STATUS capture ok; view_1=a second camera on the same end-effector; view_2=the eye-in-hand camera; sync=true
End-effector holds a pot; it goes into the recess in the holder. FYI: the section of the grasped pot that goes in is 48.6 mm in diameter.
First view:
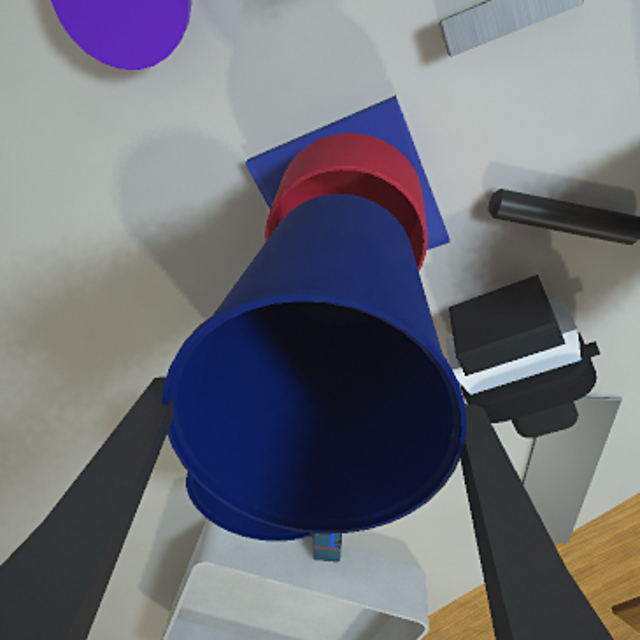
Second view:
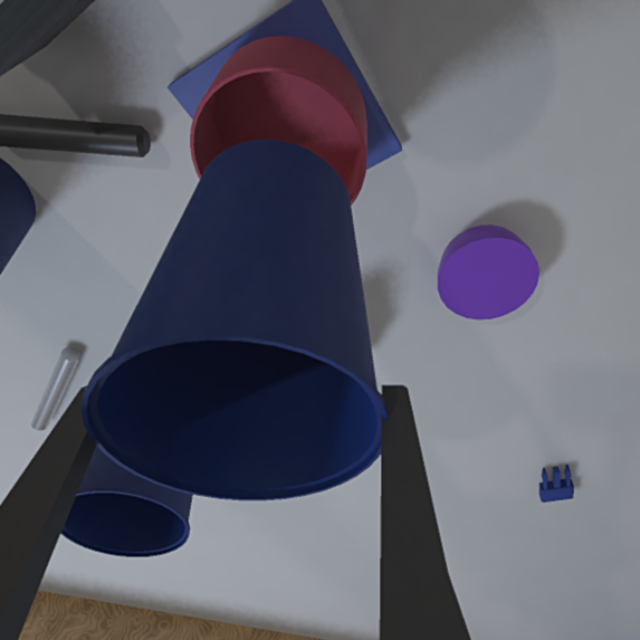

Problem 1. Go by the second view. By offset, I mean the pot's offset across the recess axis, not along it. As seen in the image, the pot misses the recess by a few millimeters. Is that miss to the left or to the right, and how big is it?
To the right, 2.7 mm

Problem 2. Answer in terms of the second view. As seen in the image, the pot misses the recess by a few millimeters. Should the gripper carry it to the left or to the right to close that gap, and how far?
To the left, 2.7 mm

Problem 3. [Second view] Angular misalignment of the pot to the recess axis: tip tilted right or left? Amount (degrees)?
3 degrees left

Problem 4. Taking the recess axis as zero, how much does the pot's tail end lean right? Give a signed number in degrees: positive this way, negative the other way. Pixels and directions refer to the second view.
3

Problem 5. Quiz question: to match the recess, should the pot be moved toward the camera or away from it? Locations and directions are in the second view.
Toward it

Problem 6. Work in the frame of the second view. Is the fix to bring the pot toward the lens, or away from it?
Toward the lens, 5.1 mm.

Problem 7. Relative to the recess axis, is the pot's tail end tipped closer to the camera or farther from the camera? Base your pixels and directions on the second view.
farther

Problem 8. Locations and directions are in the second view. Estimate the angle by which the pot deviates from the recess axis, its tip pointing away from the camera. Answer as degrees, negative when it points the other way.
-5
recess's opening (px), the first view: [345, 244]
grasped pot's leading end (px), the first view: [340, 263]
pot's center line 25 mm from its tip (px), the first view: [334, 298]
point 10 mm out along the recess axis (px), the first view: [343, 257]
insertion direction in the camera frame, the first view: [0.08, -0.57, 0.82]
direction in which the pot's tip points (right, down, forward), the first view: [0.09, -0.49, 0.87]
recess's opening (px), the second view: [279, 159]
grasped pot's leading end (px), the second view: [276, 209]
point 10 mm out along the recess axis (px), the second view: [276, 172]
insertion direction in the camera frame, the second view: [-0.03, -0.67, 0.74]
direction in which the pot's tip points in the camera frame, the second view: [-0.05, -0.74, 0.68]
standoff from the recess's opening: 24.6 mm
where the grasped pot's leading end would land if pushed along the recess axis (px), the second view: [284, 175]
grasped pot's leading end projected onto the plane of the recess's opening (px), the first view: [344, 230]

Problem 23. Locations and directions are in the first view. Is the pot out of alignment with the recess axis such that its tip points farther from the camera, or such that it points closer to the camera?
farther

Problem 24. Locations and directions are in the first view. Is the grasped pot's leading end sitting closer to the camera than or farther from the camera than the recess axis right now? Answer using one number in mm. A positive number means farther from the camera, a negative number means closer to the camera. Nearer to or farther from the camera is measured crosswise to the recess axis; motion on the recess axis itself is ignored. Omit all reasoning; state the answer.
-5.7

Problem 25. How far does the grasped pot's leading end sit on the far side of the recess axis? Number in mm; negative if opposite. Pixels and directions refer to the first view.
-5.7
